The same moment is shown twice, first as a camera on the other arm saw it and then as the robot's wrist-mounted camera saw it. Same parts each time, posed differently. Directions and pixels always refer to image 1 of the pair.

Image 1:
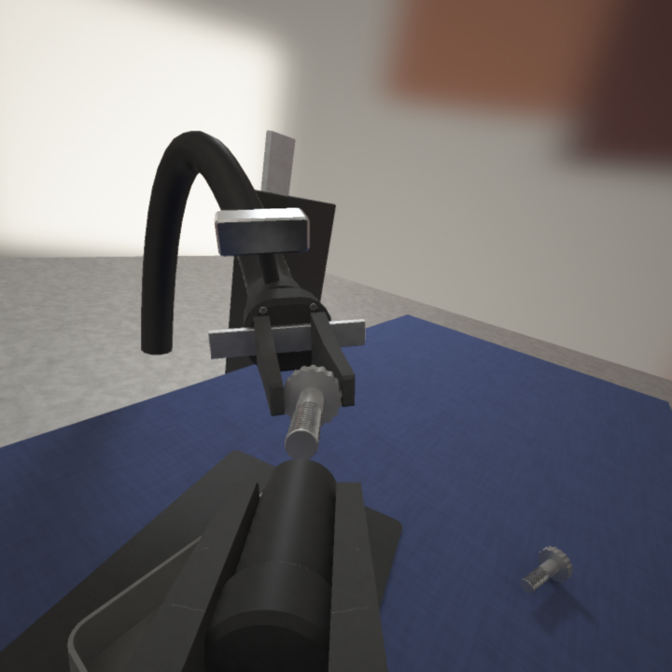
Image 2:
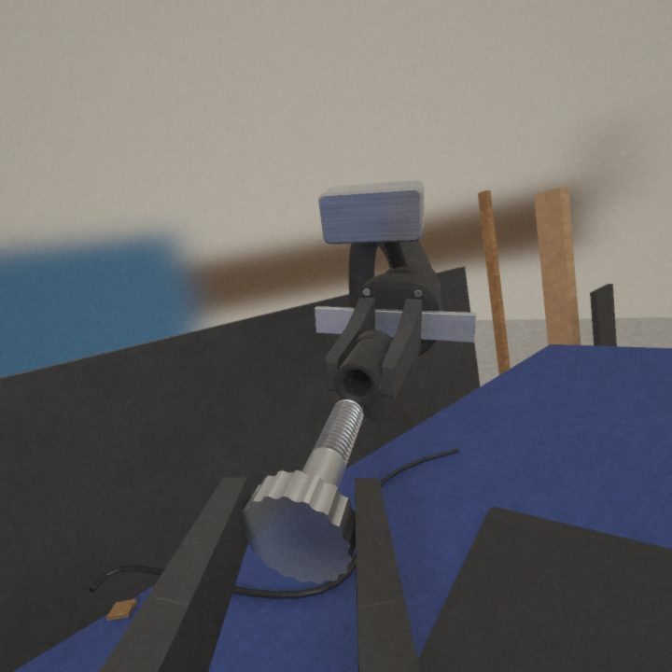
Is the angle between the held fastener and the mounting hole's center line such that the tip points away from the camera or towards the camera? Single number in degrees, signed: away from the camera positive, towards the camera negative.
-5
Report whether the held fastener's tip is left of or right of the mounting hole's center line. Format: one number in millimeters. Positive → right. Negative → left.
-3

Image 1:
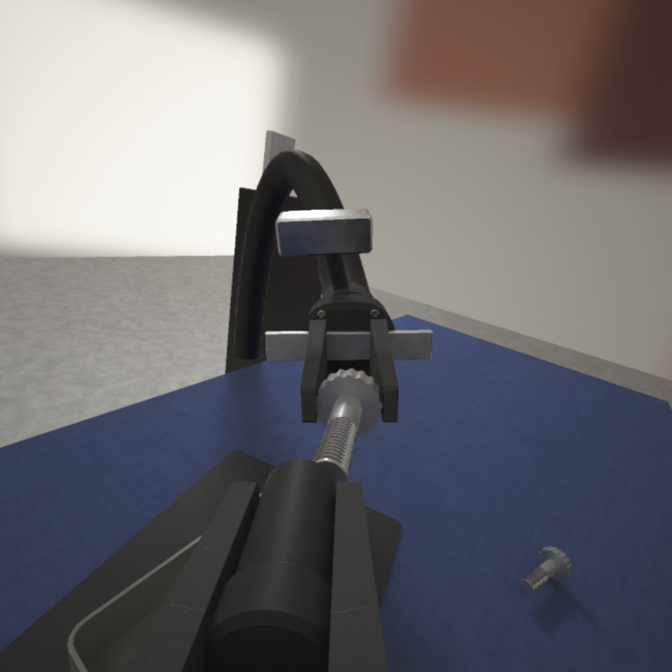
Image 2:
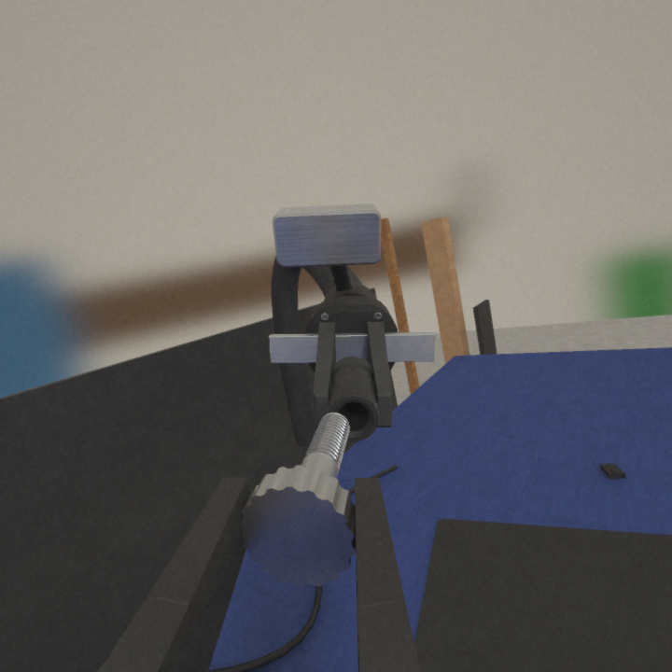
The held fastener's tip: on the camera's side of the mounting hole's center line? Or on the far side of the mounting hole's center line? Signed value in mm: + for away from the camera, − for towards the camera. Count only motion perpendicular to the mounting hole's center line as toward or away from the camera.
-1
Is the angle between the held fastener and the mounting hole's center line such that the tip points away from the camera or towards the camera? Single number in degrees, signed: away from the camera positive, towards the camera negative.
1
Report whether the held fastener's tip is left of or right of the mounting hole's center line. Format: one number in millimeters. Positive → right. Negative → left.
7

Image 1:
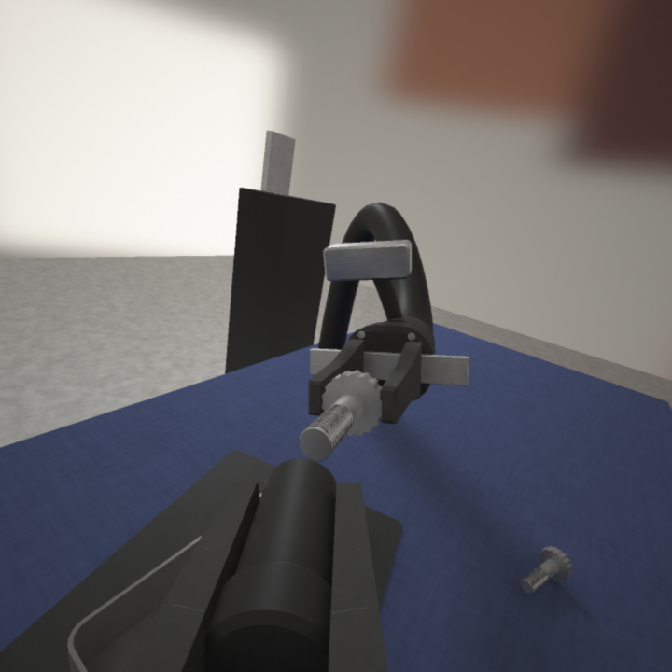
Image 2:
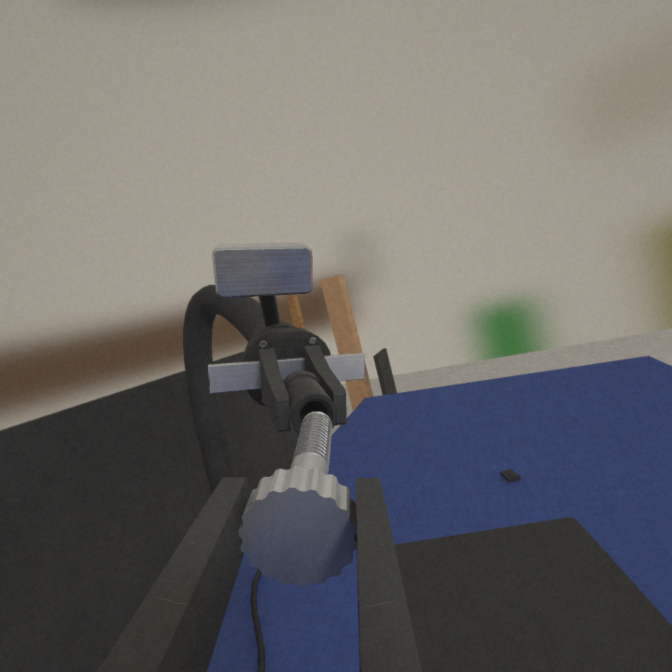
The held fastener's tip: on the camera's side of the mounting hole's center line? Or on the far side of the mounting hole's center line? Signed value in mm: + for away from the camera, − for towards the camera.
-3
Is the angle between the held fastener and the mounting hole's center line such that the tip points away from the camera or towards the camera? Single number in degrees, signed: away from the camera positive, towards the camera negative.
-6
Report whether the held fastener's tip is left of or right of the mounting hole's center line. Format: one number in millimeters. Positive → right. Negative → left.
2

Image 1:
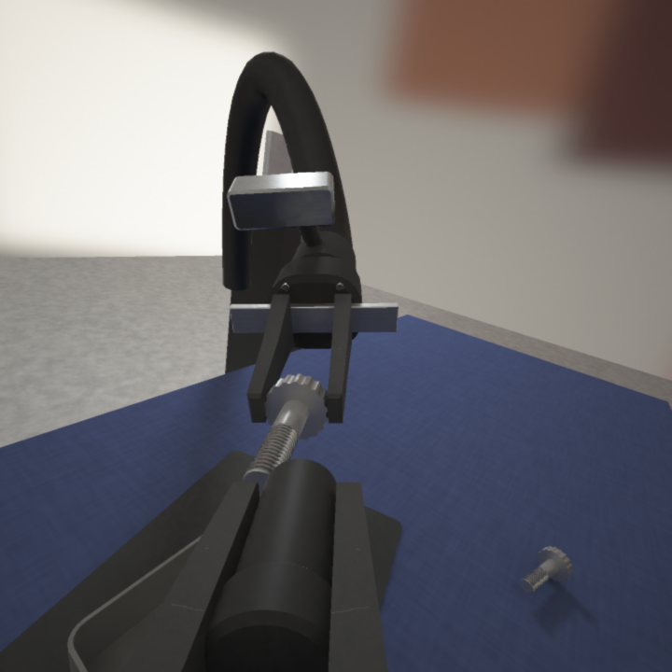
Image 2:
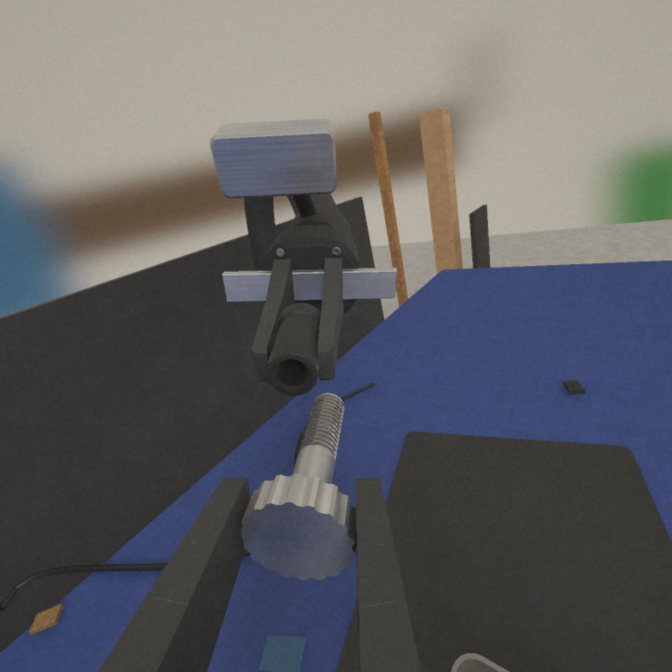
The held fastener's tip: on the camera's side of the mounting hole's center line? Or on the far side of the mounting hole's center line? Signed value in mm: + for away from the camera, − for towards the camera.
10
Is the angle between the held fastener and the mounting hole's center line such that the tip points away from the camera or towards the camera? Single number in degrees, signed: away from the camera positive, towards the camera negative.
5
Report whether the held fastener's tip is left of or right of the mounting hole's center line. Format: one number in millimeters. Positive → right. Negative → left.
-12

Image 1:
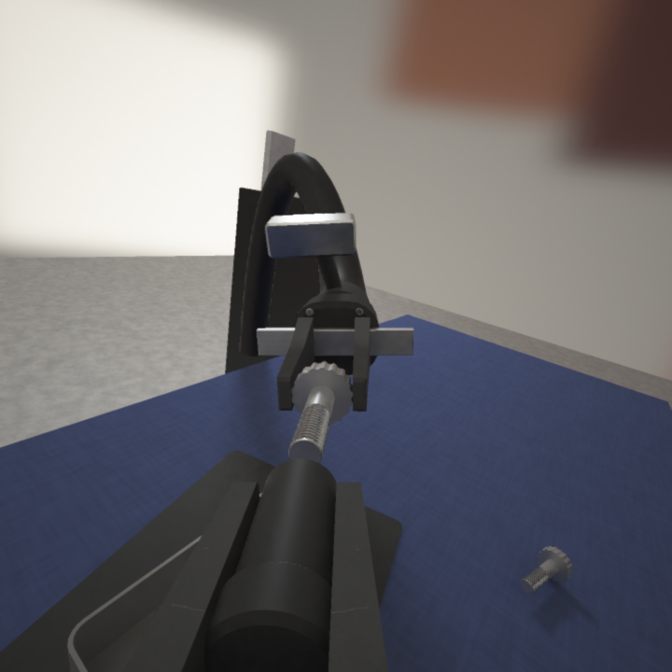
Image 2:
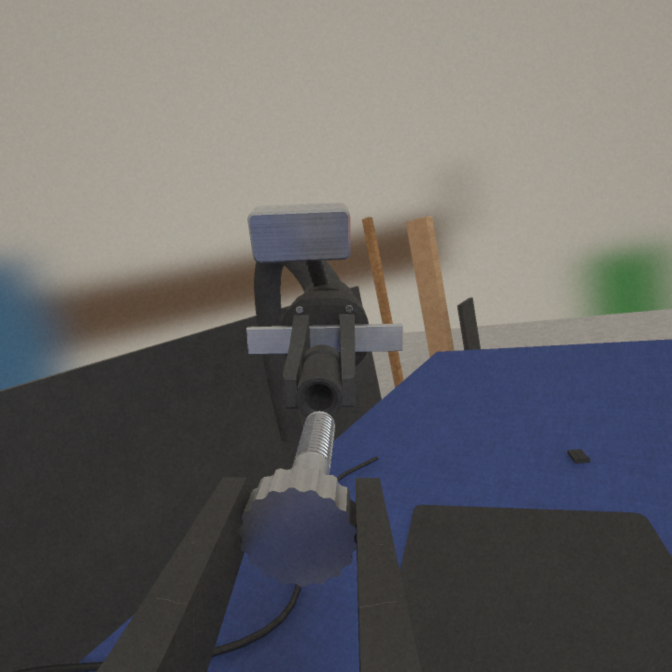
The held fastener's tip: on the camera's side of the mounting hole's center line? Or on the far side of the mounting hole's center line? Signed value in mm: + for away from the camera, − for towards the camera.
2
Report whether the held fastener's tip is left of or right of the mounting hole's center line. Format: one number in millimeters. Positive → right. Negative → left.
-1
